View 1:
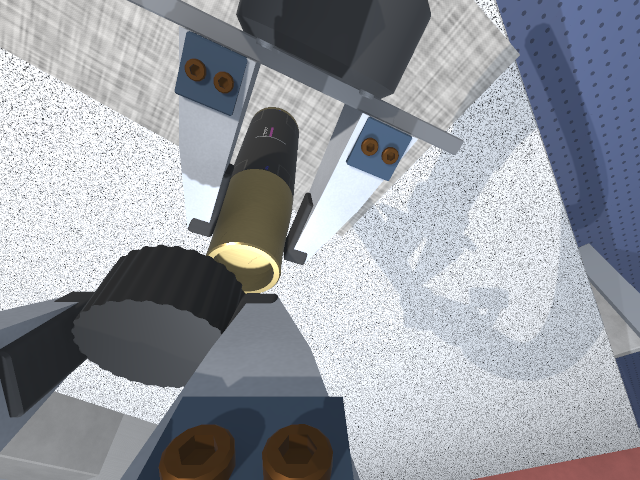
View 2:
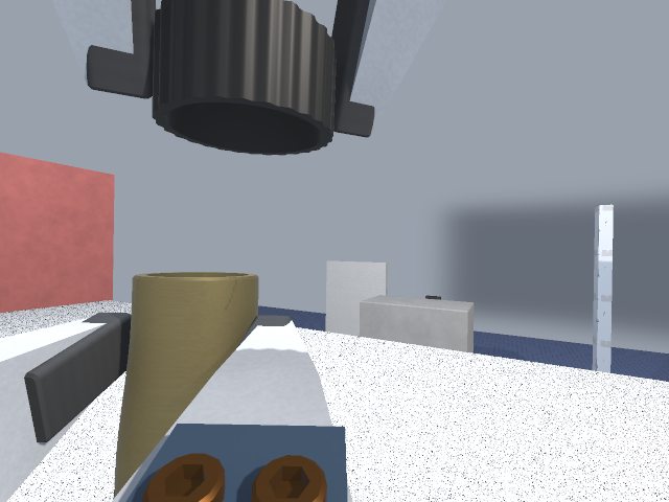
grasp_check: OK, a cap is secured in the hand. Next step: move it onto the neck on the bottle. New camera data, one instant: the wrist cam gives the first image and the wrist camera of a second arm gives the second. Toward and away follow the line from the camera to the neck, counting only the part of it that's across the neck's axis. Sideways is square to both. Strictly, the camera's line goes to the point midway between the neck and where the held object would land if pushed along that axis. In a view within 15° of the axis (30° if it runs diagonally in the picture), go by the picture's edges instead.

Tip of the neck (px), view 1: (242, 271)
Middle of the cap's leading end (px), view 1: (180, 294)
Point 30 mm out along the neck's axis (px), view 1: (226, 339)
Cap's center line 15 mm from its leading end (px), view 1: (160, 342)
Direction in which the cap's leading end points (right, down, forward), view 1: [-0.01, -0.62, 0.78]
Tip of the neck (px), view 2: (199, 274)
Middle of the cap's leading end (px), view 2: (248, 133)
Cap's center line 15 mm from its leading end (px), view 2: (250, 60)
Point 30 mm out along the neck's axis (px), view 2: (202, 161)
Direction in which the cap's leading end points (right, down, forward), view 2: [-0.04, 1.00, 0.03]
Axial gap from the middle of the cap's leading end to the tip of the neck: 30.8 mm
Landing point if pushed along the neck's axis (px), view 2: (245, 280)
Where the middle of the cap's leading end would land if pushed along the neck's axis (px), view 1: (208, 224)
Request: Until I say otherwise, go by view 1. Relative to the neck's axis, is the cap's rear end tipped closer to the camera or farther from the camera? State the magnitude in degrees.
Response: Closer, 3 degrees
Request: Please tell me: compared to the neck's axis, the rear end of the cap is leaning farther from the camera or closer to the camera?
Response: Closer
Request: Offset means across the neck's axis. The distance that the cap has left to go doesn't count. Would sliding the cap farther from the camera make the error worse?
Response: No
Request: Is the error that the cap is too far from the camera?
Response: No
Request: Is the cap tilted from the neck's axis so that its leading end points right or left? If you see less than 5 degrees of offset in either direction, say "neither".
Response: neither
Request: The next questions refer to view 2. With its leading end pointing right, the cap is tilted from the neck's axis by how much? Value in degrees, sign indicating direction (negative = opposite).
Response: 0
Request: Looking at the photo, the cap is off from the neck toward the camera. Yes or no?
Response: Yes
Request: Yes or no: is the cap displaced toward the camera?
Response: Yes
